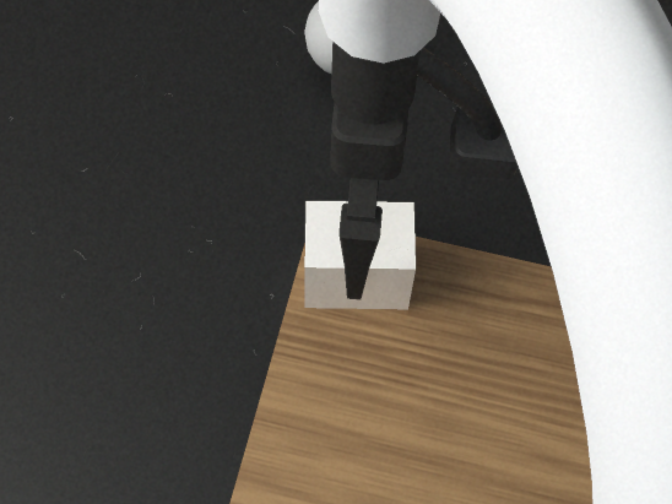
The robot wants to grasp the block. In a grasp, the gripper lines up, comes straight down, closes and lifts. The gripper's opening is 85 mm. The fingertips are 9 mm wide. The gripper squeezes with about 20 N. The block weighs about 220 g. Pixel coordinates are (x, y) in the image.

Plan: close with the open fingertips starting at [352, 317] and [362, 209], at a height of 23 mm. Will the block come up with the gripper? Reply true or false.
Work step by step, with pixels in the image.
Way in: clear.
The fingers overlap it by 42 mm from their tips.
Width at the pads: 51 mm
Once gripped, the pads press on it about 5° from head-on.
Weight: about 220 g
Center of mass: [358, 256], 2 mm horizontally from the middle of where it's gripped
The pads can hold that.
Answer: true
